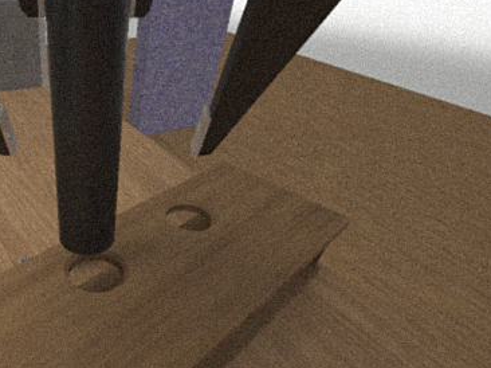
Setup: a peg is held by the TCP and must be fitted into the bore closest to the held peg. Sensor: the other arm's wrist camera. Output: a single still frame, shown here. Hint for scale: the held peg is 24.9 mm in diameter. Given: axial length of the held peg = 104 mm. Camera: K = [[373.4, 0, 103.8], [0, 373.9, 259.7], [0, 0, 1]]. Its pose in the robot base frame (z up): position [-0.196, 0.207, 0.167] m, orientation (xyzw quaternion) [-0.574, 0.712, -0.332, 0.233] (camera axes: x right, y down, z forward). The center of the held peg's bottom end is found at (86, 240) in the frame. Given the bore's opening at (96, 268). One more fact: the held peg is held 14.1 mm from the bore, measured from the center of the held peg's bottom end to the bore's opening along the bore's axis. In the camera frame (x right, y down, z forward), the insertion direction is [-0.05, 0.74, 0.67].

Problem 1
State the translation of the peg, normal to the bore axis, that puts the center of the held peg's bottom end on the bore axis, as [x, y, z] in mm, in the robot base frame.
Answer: [-4.9, -3.8, 0.0]
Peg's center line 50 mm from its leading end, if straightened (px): (89, 133)

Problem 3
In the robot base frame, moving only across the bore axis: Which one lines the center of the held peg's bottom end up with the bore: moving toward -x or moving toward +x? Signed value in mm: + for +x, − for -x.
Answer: -4.9

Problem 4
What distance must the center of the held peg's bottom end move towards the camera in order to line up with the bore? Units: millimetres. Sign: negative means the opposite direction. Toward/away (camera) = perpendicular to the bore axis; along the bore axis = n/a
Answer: 3.9
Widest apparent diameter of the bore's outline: 56 px
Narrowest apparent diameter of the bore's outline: 39 px

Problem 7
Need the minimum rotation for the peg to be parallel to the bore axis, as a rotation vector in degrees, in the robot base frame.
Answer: [1, 0, 0]
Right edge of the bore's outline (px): (124, 269)
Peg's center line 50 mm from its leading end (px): (87, 133)
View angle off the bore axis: 46 degrees
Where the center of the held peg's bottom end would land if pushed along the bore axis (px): (86, 263)
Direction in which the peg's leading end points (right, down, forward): [-0.03, 0.74, 0.68]

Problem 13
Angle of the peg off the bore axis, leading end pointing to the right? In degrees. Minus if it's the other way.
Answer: 1

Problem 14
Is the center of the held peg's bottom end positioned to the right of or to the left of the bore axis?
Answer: Left

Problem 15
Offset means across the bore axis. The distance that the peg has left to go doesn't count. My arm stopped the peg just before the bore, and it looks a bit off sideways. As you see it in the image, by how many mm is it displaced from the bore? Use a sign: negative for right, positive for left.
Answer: +4.8 mm

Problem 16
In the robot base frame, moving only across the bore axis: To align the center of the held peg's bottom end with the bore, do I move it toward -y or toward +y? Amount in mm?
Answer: -y, 3.8 mm
